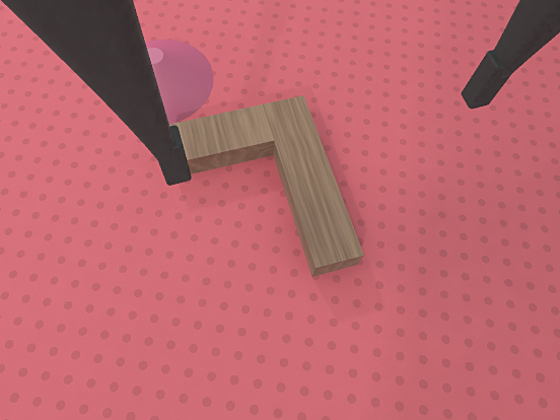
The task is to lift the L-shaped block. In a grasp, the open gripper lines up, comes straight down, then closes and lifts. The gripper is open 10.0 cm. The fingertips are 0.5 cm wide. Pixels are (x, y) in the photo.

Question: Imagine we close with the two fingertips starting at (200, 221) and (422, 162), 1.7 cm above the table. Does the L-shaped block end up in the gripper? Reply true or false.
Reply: false
